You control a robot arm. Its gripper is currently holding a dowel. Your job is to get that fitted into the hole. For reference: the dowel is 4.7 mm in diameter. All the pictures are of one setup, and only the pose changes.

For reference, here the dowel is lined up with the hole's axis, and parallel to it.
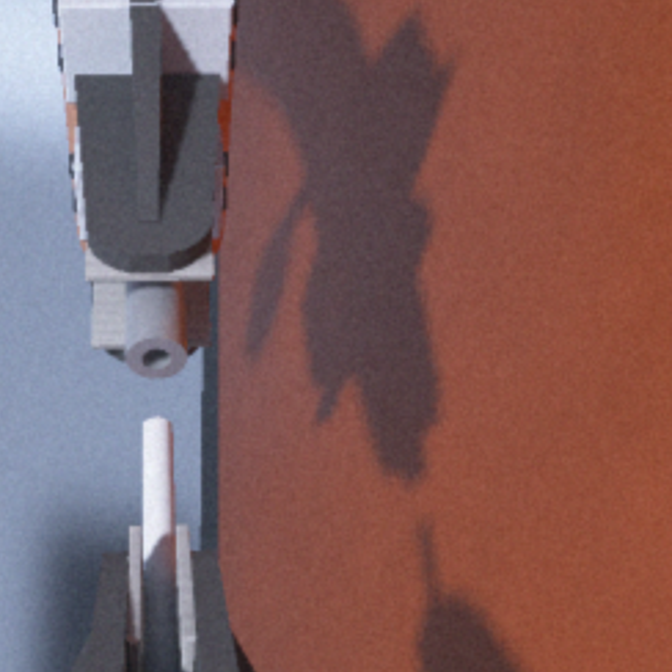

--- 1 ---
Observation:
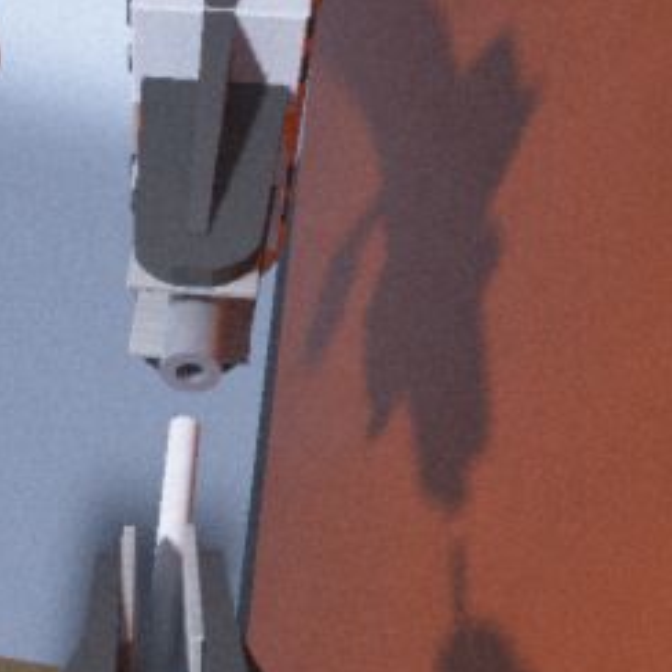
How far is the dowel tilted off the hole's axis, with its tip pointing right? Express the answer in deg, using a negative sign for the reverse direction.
+0.1

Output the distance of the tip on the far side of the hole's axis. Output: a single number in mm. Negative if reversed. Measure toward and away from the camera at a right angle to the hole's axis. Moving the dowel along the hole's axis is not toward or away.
0
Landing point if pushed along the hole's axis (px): (190, 373)
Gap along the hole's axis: 10 mm

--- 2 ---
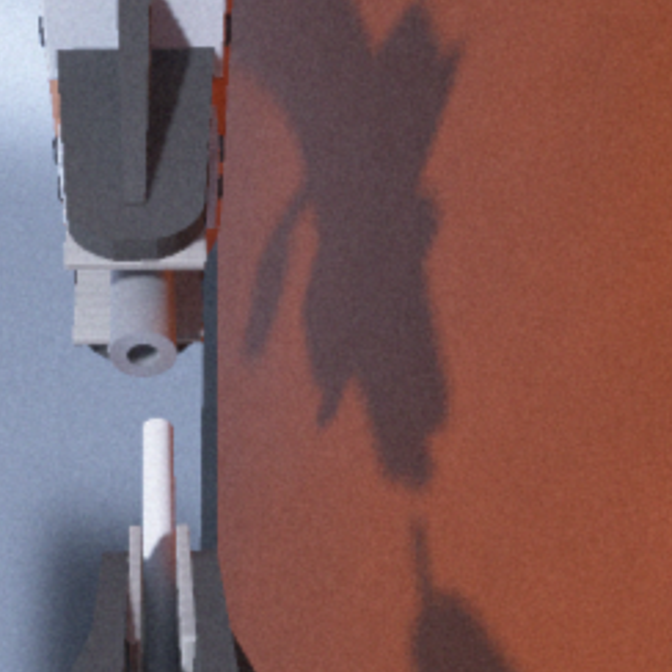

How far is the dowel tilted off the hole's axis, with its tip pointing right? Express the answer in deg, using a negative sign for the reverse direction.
0.0

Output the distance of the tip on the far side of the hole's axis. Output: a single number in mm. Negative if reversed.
+10
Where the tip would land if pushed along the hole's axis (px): (157, 399)
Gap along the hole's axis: 5 mm

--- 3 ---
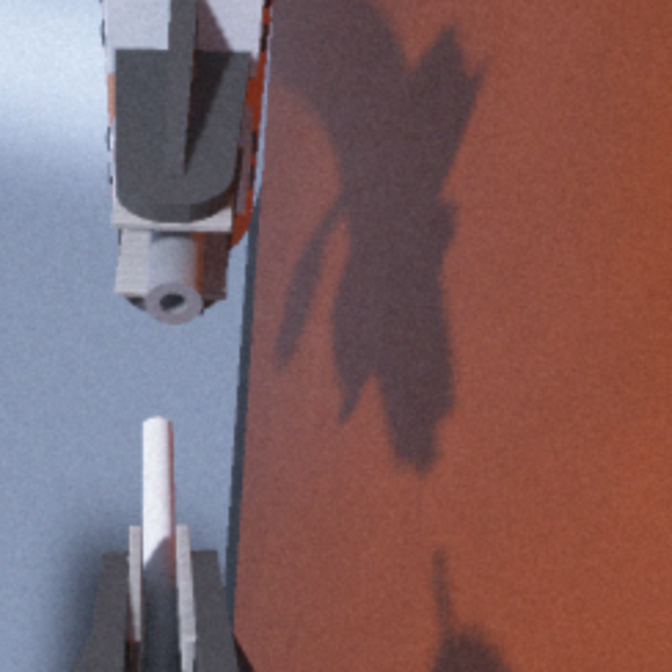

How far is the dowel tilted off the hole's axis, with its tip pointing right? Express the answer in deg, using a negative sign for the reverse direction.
-3.8

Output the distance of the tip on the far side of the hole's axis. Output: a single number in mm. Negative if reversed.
-3
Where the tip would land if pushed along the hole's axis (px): (166, 291)
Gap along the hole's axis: 28 mm

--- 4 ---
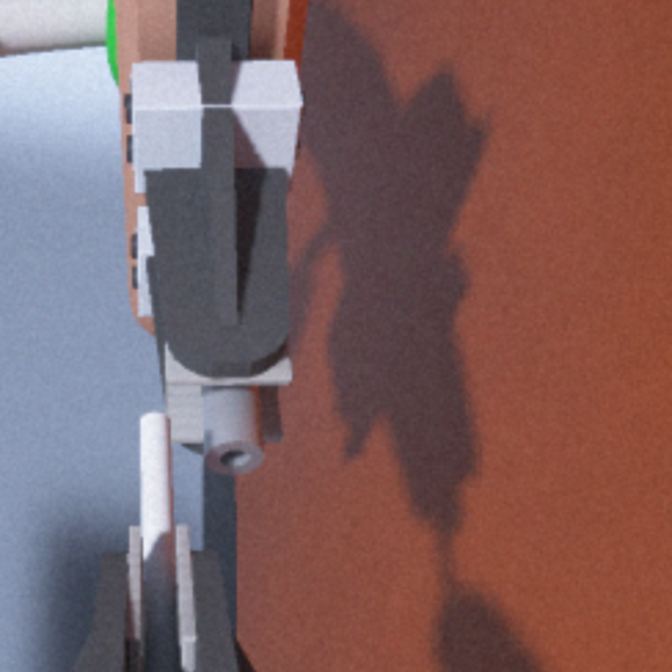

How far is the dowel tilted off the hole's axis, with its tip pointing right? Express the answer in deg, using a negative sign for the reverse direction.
-0.4

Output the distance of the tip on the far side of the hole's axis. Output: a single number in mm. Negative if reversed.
-13
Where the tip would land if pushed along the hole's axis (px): (155, 415)
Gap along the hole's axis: 1 mm

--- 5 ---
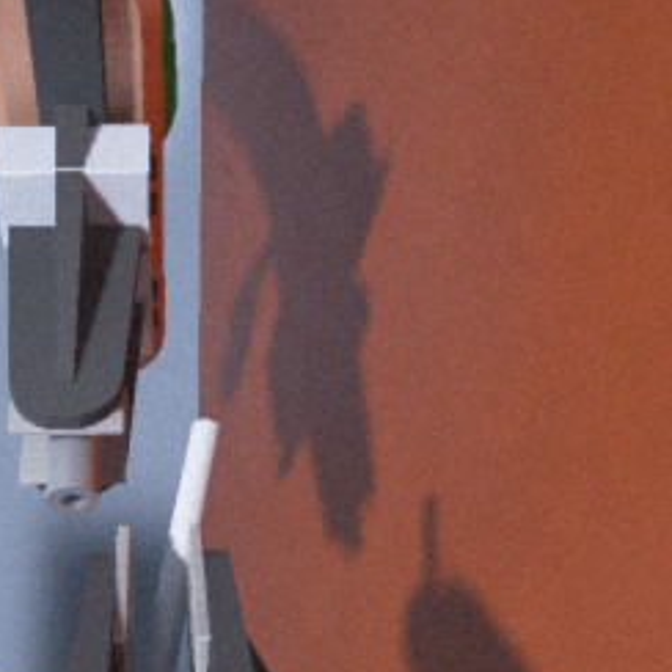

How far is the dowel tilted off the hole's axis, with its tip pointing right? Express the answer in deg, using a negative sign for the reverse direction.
+11.8

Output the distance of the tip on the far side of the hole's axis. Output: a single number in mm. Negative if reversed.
-25
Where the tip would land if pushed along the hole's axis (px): (207, 420)
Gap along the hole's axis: 1 mm

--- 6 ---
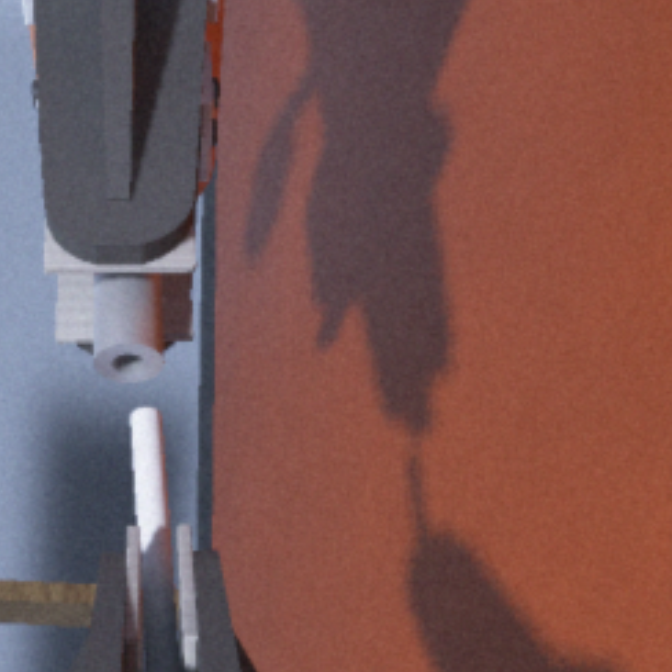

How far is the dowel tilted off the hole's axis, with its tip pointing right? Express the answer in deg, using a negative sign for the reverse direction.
-2.7

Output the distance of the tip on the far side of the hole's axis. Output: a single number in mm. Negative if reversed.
+11
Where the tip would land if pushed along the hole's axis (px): (146, 402)
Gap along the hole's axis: 2 mm

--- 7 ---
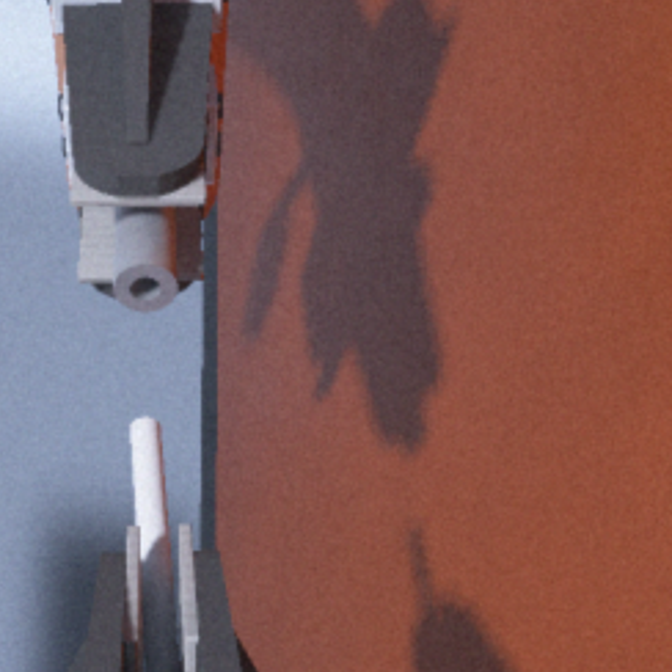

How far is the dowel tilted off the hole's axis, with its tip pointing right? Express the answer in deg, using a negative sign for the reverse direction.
-2.9

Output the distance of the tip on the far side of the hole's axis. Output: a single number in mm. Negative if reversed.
+9
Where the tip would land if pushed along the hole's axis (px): (144, 330)
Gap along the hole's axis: 19 mm
